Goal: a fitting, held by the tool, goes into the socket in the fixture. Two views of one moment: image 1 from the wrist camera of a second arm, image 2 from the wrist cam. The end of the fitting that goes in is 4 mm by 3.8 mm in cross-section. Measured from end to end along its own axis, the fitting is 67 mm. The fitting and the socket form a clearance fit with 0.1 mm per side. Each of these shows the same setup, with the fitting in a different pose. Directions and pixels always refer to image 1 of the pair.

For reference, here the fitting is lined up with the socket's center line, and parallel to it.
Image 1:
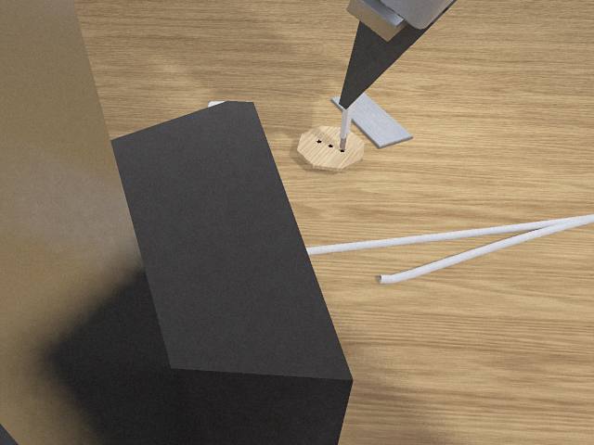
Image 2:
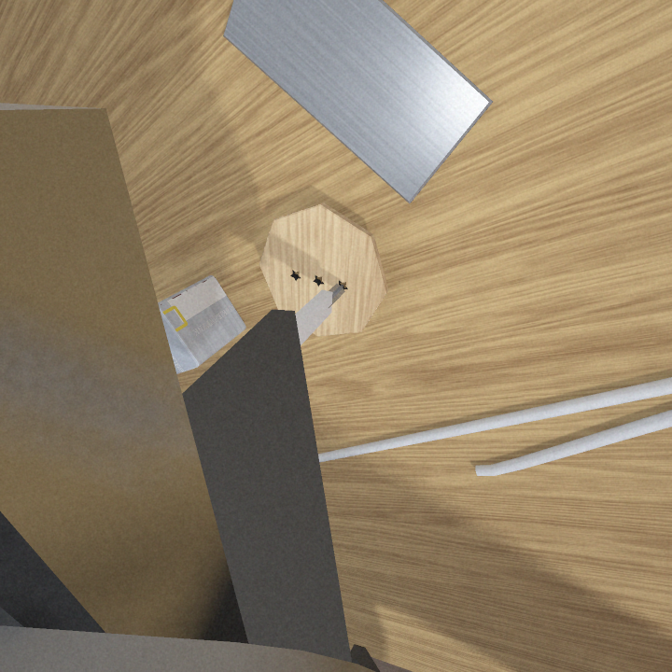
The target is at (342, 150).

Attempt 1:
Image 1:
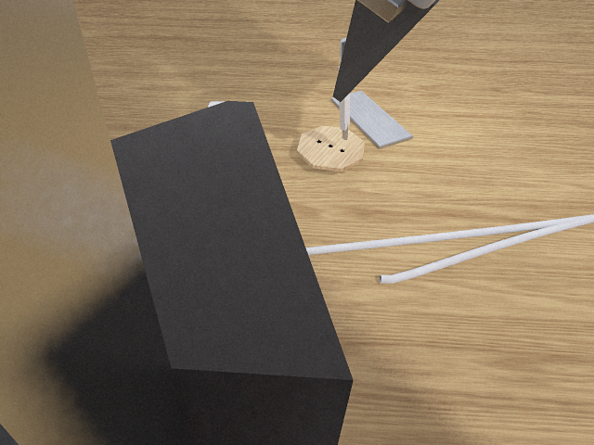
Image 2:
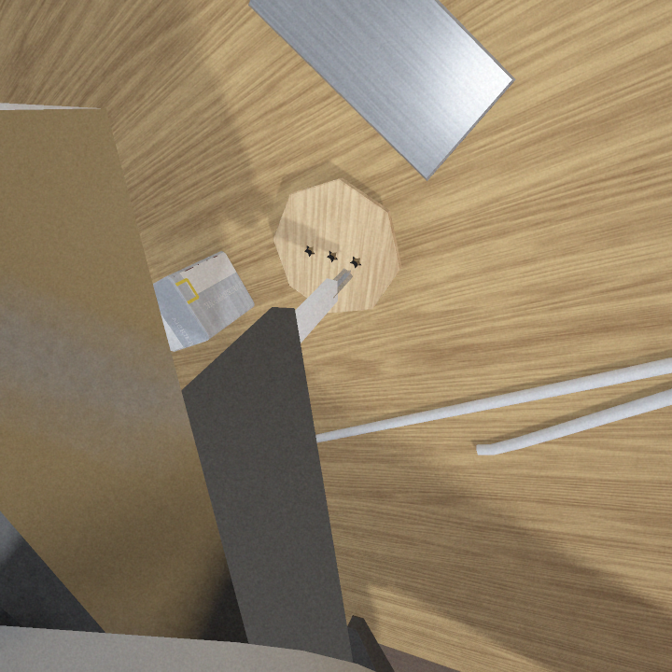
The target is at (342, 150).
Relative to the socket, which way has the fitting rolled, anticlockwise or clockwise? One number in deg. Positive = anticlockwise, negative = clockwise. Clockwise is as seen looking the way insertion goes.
2

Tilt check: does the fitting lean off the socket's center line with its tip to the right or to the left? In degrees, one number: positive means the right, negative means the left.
7

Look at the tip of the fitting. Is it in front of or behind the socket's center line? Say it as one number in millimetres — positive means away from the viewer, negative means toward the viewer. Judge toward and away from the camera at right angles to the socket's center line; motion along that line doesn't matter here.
0

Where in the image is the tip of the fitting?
(345, 138)

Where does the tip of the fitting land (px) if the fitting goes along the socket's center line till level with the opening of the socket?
(343, 151)

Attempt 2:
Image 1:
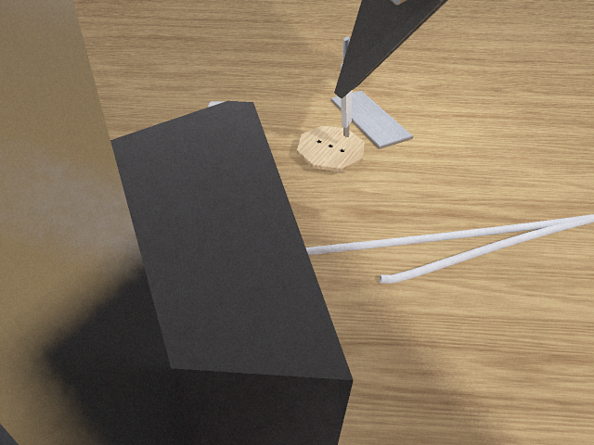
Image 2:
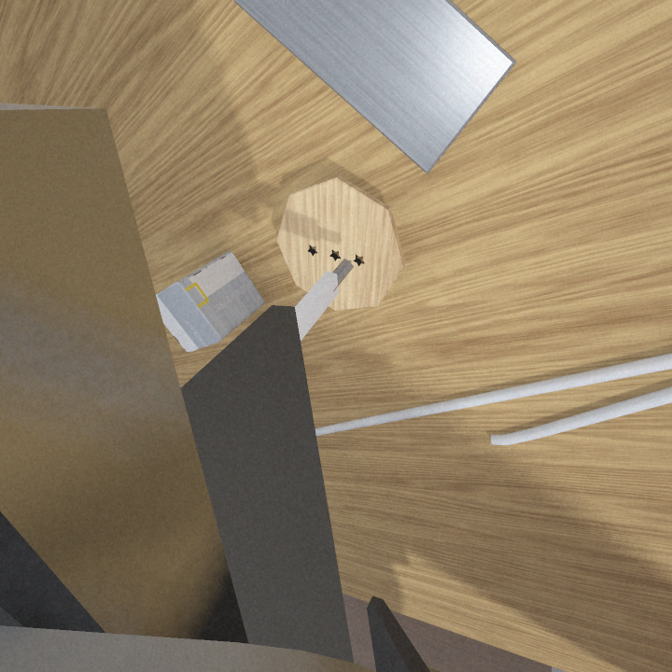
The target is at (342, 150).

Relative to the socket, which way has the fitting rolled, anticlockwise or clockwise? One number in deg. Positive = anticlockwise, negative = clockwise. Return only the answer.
0

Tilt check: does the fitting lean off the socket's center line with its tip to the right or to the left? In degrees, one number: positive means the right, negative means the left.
7

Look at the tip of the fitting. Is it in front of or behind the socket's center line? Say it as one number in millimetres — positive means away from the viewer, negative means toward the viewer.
3

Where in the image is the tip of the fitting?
(346, 136)

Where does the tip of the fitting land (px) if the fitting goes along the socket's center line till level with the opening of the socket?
(344, 148)

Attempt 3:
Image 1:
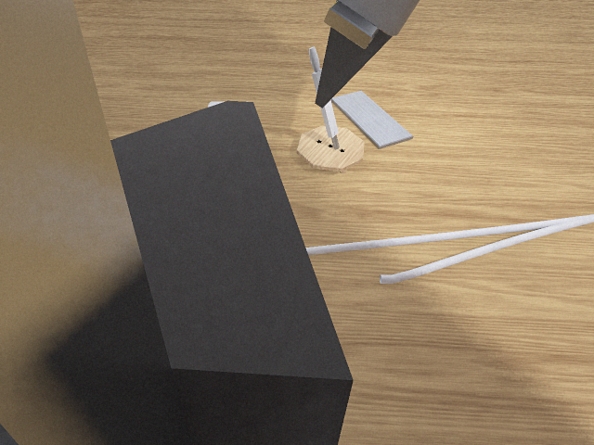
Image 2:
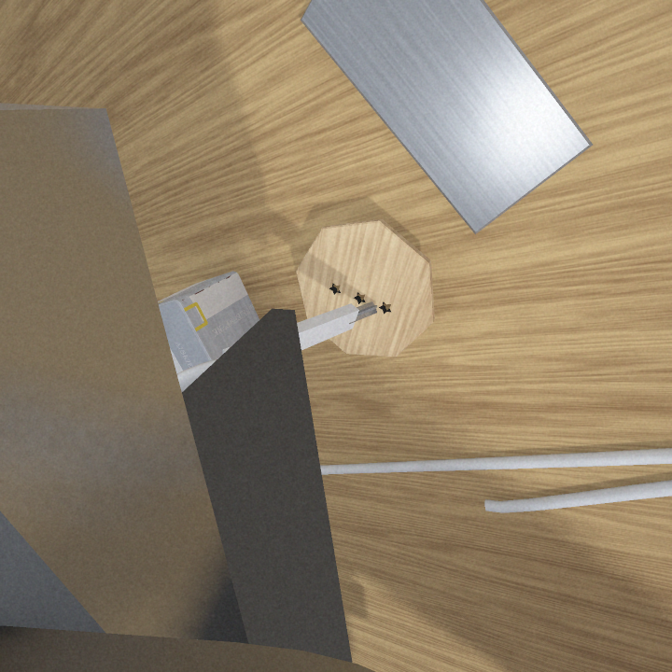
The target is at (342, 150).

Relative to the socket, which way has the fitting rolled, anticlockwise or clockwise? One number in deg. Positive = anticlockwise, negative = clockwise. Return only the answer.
-6

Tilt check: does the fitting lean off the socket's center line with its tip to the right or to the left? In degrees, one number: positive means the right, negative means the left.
19

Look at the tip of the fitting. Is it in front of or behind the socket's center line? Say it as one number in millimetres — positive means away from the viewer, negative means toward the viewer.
1

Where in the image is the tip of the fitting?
(336, 148)

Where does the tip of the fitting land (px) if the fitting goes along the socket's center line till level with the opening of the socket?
(336, 149)

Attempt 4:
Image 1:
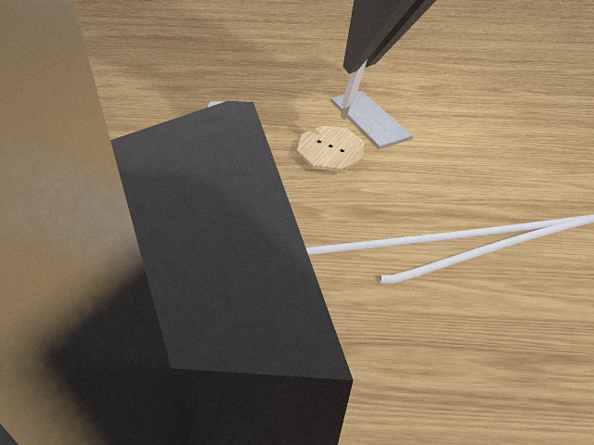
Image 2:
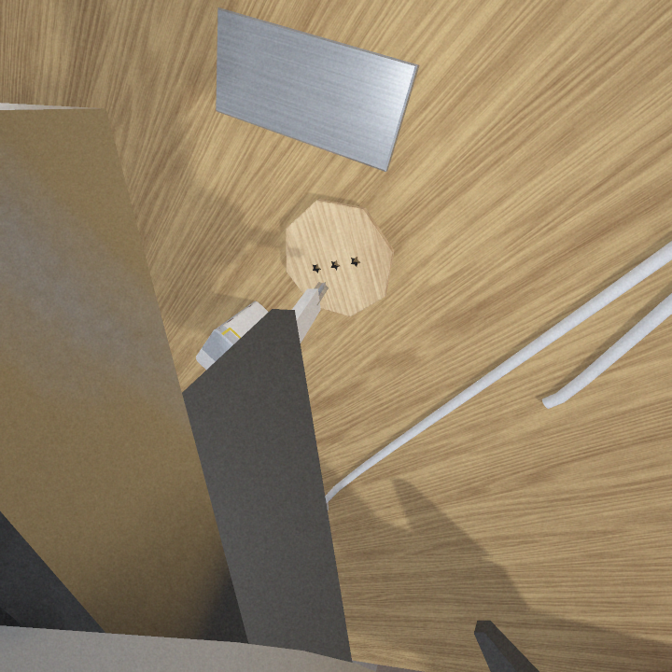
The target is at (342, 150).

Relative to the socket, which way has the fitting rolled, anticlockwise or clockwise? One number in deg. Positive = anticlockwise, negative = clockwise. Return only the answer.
-12

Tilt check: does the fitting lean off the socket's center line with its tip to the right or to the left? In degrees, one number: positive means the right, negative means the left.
-7

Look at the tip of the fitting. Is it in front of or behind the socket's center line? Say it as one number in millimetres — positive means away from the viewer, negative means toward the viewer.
1

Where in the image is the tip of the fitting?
(343, 117)

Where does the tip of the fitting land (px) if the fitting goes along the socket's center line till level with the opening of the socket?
(339, 149)
